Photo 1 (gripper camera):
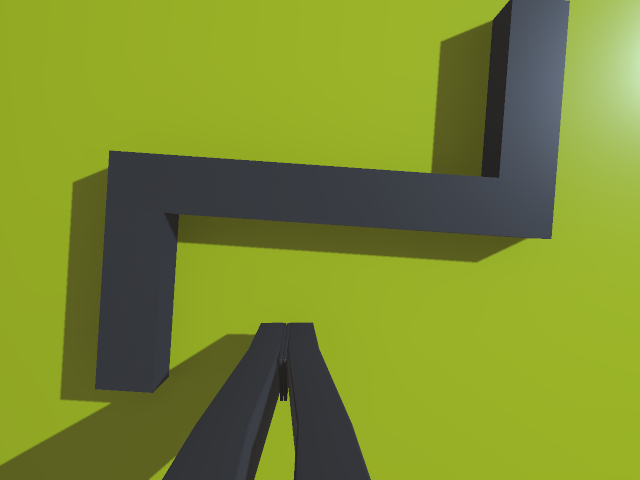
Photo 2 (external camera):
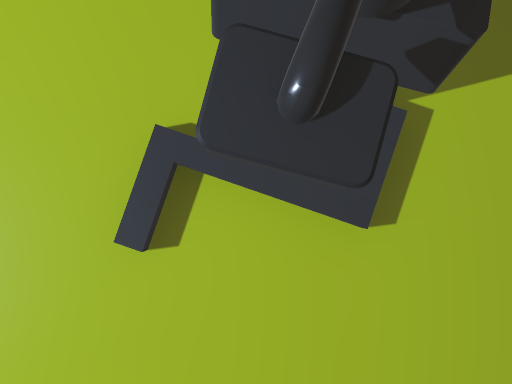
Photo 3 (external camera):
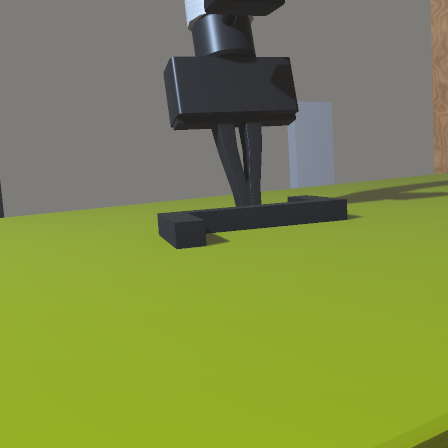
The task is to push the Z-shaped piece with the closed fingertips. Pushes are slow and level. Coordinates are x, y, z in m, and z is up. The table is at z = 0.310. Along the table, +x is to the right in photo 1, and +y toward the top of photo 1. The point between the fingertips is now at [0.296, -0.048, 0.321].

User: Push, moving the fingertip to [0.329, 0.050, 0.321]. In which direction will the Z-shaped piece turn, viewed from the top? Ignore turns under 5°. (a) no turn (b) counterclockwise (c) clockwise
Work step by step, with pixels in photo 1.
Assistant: The push goes from [287, 340] to [377, 74].
In photo 1, it goes mostly up.
The center of mass is at [331, 197].
The push's line passes through the center of mass.
Pushing up, through the center of mass, slides it with almost no turn.
Answer: a

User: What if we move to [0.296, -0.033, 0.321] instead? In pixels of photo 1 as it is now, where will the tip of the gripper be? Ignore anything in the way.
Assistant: [287, 300]

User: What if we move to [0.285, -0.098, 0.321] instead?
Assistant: [258, 476]

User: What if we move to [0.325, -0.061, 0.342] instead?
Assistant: [375, 396]

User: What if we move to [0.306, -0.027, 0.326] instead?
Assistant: [314, 287]
